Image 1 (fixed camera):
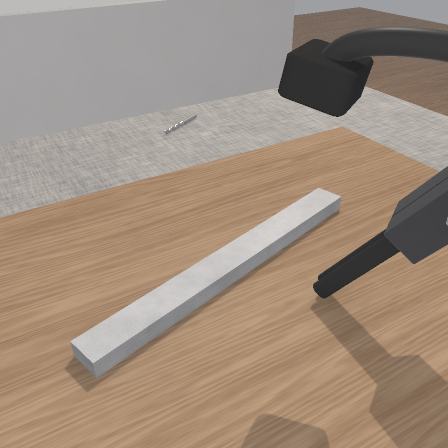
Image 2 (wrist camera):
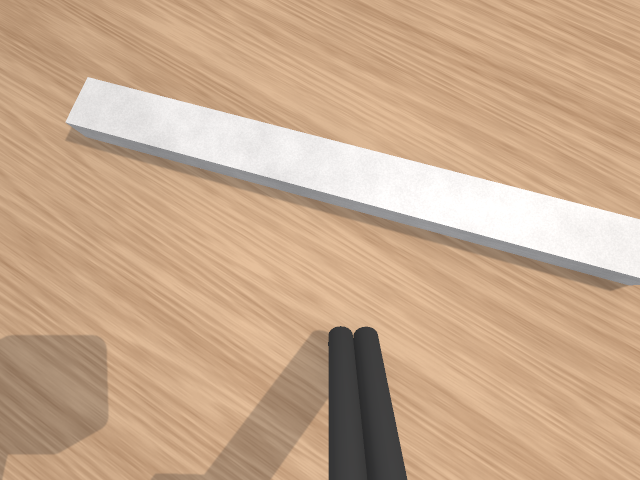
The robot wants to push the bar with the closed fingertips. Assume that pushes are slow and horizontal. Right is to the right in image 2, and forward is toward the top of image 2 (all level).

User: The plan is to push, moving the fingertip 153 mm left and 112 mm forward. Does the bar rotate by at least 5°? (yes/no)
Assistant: no
